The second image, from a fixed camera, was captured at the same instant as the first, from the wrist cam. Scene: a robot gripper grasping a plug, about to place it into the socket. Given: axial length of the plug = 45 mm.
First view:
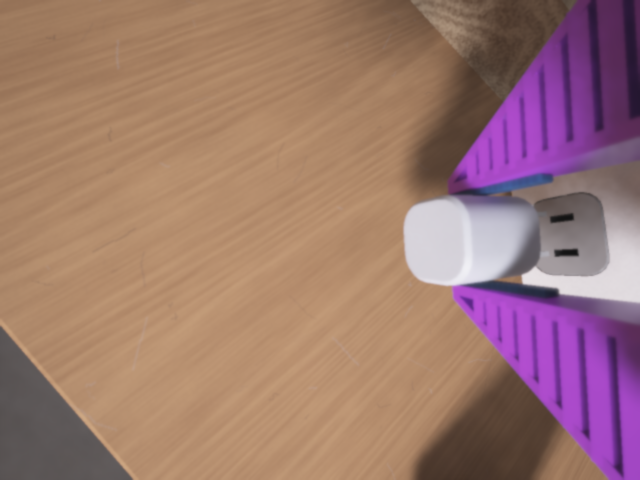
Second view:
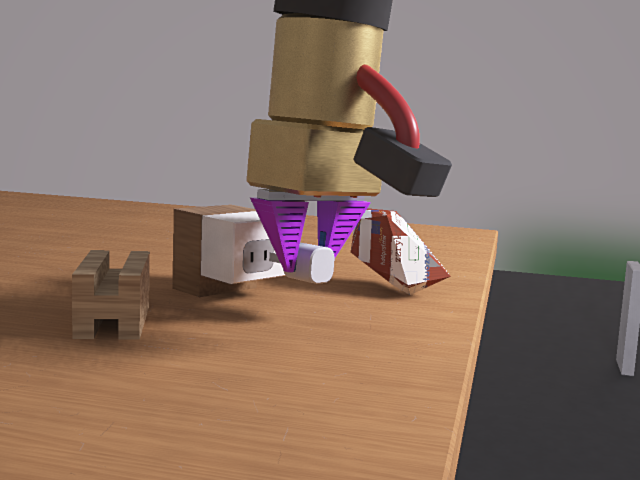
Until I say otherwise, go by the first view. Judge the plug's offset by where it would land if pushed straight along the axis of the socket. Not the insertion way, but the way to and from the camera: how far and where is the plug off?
3.4 mm too close to the camera
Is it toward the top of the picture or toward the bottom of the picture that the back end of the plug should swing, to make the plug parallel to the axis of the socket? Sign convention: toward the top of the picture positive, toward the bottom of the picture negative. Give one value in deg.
1
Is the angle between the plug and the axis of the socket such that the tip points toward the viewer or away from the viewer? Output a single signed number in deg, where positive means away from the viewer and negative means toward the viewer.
1
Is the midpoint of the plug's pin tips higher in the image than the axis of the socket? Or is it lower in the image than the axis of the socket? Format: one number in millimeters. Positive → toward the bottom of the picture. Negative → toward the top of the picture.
-0.9
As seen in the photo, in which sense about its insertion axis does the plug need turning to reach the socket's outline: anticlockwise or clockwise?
anticlockwise
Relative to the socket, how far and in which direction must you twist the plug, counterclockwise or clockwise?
Twist it 3° counterclockwise.
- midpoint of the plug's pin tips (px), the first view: [537, 234]
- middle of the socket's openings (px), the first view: [563, 235]
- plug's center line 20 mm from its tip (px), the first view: [495, 236]
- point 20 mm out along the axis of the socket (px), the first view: [526, 237]
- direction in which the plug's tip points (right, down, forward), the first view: [0.93, -0.05, 0.35]
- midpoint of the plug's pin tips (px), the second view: [276, 256]
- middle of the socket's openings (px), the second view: [258, 256]
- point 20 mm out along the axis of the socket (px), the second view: [277, 260]
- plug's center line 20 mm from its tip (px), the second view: [296, 260]
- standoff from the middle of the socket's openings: 19.5 mm
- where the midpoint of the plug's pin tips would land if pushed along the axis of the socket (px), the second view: [258, 251]
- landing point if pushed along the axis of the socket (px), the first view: [574, 232]
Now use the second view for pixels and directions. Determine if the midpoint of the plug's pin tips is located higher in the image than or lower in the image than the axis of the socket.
higher
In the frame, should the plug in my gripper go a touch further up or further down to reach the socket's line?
down
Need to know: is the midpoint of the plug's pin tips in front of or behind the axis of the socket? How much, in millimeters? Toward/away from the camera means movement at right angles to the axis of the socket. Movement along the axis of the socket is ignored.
1.6 mm in front
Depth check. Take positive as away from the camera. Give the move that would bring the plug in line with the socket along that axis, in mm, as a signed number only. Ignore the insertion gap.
+1.6
